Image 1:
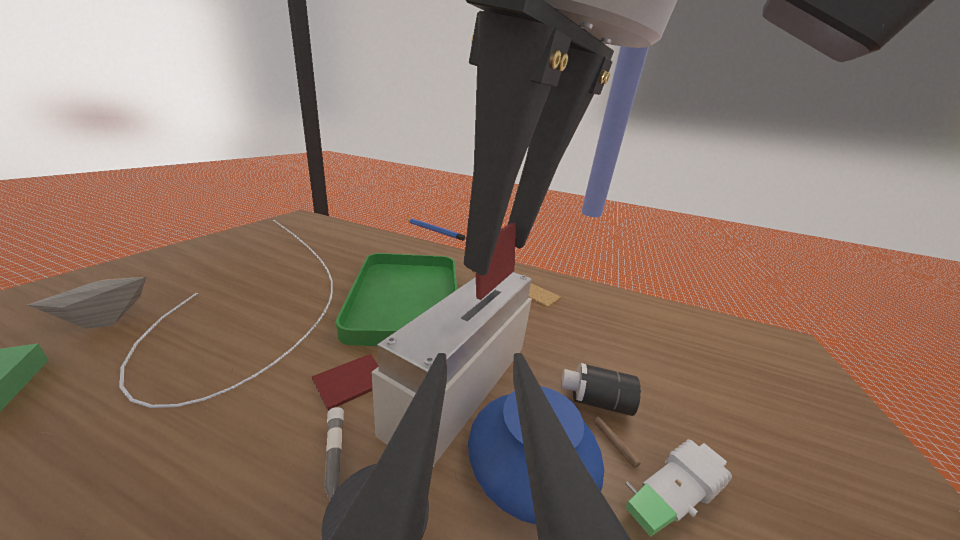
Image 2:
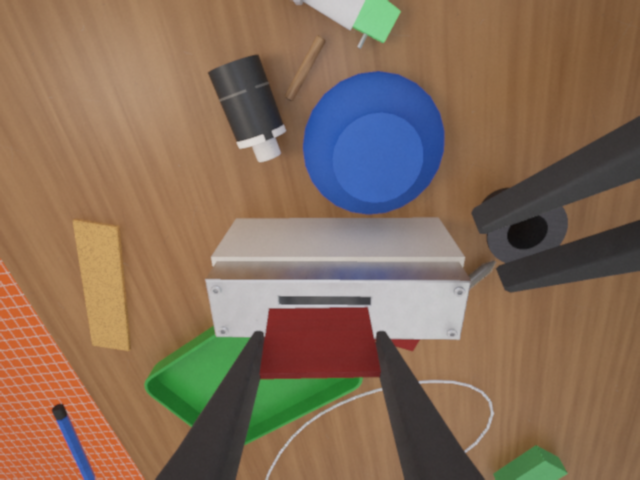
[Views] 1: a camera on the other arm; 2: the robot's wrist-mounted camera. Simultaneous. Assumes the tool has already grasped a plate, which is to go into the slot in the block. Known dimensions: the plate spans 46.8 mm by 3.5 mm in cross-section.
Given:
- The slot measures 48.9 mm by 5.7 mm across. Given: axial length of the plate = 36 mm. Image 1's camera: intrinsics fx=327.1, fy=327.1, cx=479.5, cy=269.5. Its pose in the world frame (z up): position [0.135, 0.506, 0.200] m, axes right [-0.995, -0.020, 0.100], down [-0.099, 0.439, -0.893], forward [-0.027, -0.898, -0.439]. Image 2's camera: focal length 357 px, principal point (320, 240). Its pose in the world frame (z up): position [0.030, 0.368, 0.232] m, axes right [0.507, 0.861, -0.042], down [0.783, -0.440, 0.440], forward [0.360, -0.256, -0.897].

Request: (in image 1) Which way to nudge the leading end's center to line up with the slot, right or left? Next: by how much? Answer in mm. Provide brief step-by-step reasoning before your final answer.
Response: Leading end at (496, 283), slot at (482, 303)
Gap along the axis ≈ 18.0 mm
Pushed straight in, it lands at (493, 306)
Its miss has a component of 11.6 px right
Scale that way ≈ 1.42 px/mm
Offset = 11.6 / 1.42 = 8.2 mm
So: 8.2 mm left

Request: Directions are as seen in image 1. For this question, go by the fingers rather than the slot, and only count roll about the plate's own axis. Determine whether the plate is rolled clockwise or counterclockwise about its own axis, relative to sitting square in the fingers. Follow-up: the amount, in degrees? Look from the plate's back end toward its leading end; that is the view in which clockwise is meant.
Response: 0°

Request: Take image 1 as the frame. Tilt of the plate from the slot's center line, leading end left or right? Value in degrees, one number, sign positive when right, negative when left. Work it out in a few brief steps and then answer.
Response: Leading end at (496, 283)
20 mm back along its center line: (496, 257)
If it were straight, that would be at (500, 257)
The difference has a component of 4.0 px left
At about 1.53 px/mm, that's 4.0 / 1.53 = 2.6 mm
Its back end leans asin(2.6 / 20) = 7° that way, so its leading end points right
So: +7

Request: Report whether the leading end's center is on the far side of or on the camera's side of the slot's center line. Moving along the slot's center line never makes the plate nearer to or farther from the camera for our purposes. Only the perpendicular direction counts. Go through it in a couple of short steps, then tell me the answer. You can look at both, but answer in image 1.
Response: Image 1: leading end at (496, 283), slot at (482, 303)
Image 2: leading end at (318, 309), slot at (324, 301)
Let g be the gap along the axis, d the offset away from image 1's camera, and s the offset to the right in image 1
s ≈ 8.2 mm
In image 1 it looks 14.4 mm out along the axis: 0.85 g + 0.53 d - 0.01 s = 14.4
In image 2 it looks -2.6 mm across the axis (right is positive): -0.88 d - 0.48 s = -2.6
Solving: g = 18.0 mm, d = -1.5 mm
So: Camera's side
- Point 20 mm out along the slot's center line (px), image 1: (485, 278)
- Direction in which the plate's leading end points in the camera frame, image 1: [0.03, 0.90, 0.44]
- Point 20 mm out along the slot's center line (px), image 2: (323, 326)
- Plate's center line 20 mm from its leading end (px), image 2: (319, 342)
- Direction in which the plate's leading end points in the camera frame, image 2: [-0.02, -0.54, 0.84]
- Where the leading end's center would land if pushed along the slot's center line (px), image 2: (320, 288)

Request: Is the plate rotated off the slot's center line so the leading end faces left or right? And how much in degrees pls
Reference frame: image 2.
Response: 4° left

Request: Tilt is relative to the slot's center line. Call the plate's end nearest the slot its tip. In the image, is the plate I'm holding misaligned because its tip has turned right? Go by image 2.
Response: No
